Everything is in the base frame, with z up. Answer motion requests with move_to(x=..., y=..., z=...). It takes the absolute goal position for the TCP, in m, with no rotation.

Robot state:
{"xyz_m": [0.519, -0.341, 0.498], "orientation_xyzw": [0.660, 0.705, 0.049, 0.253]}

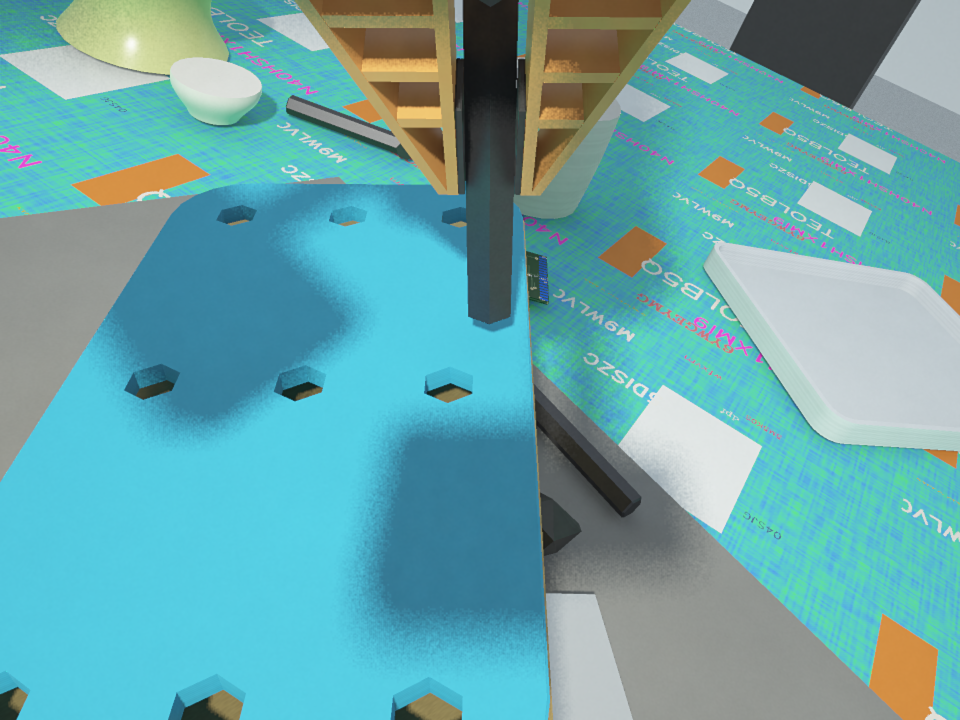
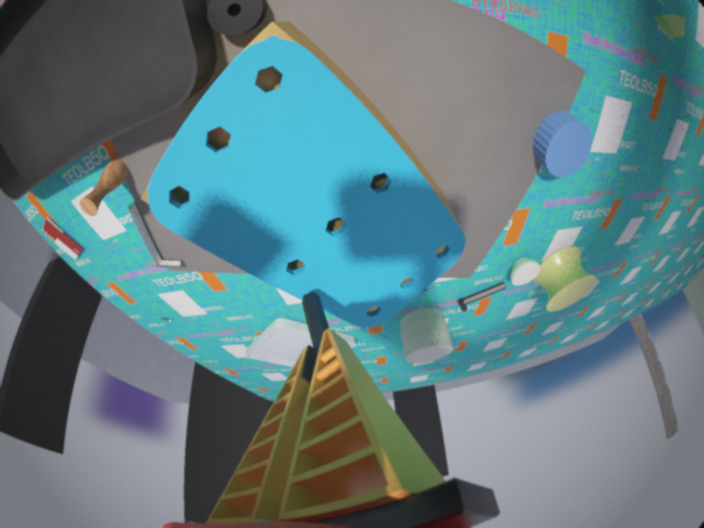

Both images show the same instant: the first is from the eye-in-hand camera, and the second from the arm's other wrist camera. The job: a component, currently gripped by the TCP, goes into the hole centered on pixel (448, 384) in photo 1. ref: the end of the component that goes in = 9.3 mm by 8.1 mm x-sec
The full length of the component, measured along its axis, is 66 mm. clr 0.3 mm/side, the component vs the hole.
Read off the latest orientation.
[0.660, 0.705, 0.049, 0.253]
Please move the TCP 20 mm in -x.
move_to(x=0.499, y=-0.341, z=0.498)
